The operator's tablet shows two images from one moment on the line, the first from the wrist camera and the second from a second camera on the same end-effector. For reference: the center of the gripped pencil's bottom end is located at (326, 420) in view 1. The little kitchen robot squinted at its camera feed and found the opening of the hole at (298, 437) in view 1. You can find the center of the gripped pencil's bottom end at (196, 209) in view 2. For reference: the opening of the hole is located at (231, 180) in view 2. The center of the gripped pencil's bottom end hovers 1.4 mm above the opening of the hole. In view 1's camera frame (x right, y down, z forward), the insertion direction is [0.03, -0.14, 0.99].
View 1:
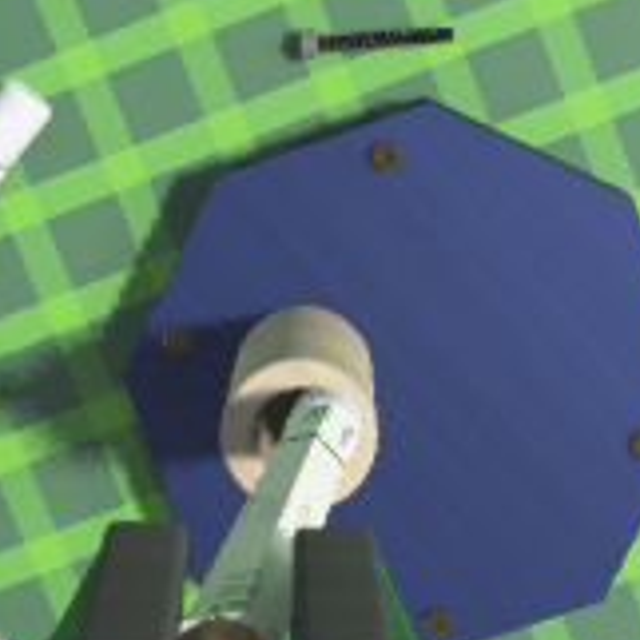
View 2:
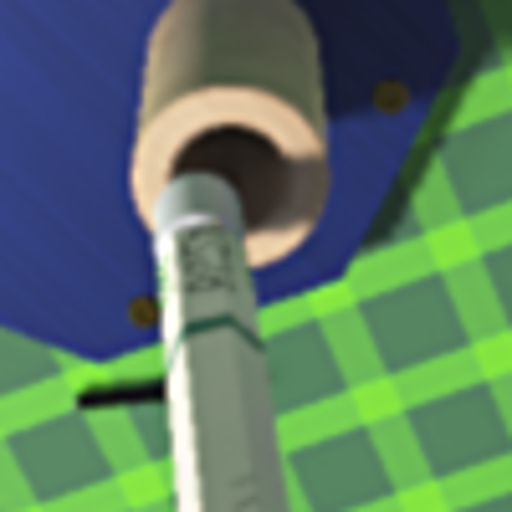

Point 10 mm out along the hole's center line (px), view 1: (296, 456)
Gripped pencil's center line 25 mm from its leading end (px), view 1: (310, 458)
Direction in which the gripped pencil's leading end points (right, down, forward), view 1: [0.10, -0.09, 0.99]
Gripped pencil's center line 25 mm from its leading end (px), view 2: (211, 323)
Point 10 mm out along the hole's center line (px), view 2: (230, 217)
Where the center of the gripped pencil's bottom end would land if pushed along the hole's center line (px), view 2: (197, 204)
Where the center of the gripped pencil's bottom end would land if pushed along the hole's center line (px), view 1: (326, 417)

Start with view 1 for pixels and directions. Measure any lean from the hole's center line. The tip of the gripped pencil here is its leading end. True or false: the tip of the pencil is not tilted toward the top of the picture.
True

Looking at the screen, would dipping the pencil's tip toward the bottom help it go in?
No

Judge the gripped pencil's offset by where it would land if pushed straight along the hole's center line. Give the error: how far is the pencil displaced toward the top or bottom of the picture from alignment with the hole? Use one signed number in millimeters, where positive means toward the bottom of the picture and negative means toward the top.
-2.5 mm

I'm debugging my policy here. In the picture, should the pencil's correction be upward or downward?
Downward

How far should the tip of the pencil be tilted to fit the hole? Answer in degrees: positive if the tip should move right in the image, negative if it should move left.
-4°

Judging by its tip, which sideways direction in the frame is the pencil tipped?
Right
